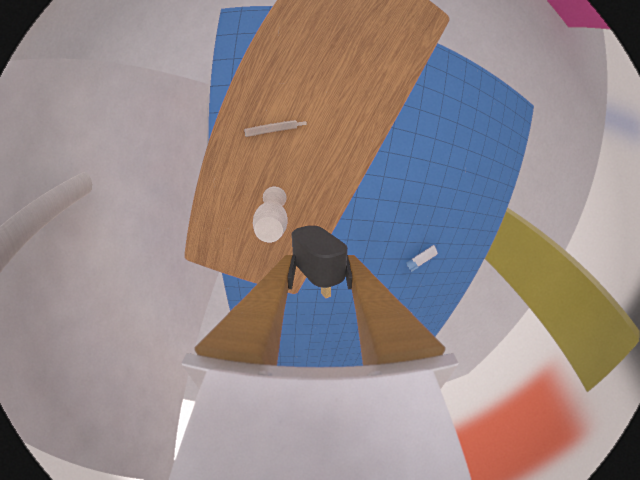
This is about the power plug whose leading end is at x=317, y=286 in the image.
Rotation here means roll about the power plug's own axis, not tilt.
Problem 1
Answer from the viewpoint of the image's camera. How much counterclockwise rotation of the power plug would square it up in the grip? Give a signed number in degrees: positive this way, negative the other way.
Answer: -31
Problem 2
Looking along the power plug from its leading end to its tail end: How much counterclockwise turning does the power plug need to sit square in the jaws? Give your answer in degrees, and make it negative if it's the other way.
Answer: 31
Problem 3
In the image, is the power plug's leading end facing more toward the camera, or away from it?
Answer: Away
